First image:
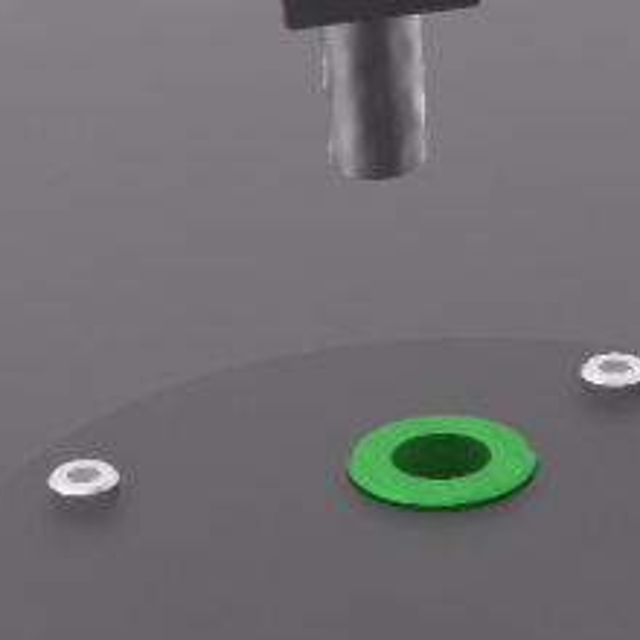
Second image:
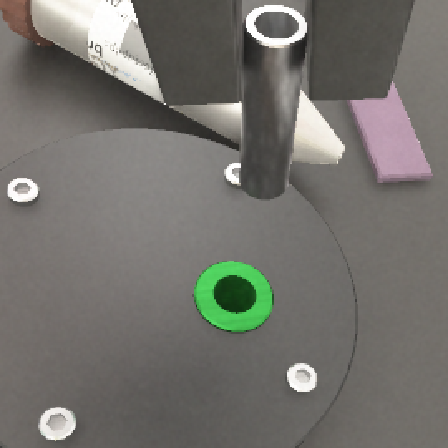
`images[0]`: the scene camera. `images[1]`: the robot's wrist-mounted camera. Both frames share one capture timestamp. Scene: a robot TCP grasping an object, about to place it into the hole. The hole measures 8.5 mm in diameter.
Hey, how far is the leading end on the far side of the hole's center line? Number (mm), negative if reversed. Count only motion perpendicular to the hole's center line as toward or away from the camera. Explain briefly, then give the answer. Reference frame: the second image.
The second image: leading end at (263, 180), hole at (234, 294)
The first image: leading end at (378, 154), hole at (441, 456)
Let g be the gap along the axis, d the offset away from the second image's camera, and s the offset to the right in the second image
s ≈ -0.8 mm
In the second image it looks 18.1 mm out along the axis: 0.53 g + 0.85 d + 0.01 s = 18.1
In the first image it looks 23.9 mm out along the axis: 0.89 g + 0.06 d + 0.45 s = 23.9
Solving: g = 27.0 mm, d = 4.5 mm
So: 4.5

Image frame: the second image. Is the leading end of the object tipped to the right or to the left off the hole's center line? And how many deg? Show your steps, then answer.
Leading end at (263, 180)
20 mm back along its center line: (273, 64)
If it were straight, that would be at (295, 70)
The difference has a component of 23.4 px to the left
At about 8.07 px/mm, that's 23.4 / 8.07 = 2.9 mm
Its upper end leans asin(2.9 / 20) = 8° that way, so its leading end points to the right
So: Right, 8°
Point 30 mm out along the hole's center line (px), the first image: (433, 116)
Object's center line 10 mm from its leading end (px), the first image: (371, 41)
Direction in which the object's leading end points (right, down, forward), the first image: [0.08, 0.76, 0.65]
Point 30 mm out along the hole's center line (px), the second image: (266, 190)
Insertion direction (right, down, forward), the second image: [-0.20, 0.40, 0.89]
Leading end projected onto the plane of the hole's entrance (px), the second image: (236, 274)
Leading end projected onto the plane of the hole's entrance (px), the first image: (387, 458)
